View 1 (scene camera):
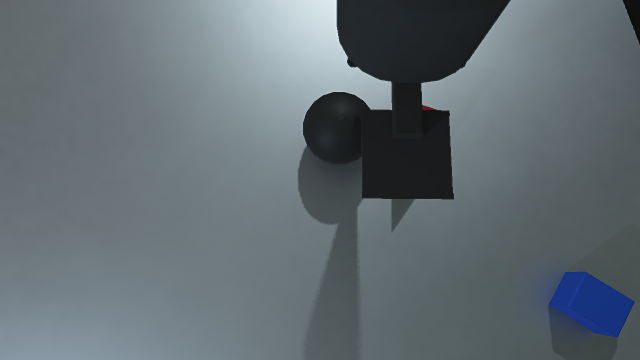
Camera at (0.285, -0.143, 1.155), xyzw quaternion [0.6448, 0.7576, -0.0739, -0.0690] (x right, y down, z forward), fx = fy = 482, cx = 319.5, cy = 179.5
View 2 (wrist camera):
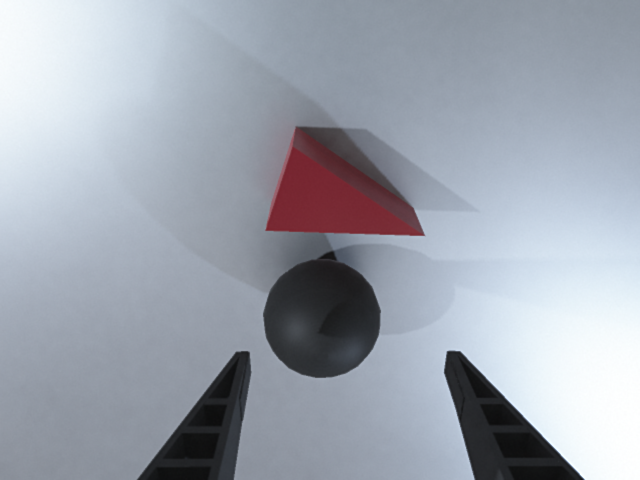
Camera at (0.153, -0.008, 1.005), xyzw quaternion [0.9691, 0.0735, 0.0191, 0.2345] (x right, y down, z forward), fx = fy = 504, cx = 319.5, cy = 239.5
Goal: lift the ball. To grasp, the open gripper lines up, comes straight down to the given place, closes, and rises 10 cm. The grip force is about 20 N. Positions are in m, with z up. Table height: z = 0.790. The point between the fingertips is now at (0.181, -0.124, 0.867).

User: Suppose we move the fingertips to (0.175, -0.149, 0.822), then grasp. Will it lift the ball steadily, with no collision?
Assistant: Yes

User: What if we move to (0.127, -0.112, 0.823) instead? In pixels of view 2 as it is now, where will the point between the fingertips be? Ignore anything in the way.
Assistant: (216, 250)

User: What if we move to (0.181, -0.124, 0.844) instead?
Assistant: (344, 321)

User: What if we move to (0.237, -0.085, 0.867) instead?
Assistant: (539, 288)

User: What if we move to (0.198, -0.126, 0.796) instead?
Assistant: (373, 269)

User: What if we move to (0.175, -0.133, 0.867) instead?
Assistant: (325, 380)

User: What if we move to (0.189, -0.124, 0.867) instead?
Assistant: (369, 364)
